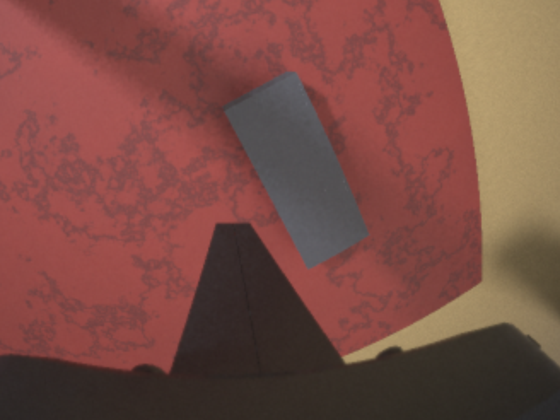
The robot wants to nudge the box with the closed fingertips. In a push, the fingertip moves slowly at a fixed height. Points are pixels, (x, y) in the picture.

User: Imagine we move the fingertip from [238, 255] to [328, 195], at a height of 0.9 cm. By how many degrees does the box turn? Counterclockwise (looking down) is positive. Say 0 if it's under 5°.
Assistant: 33
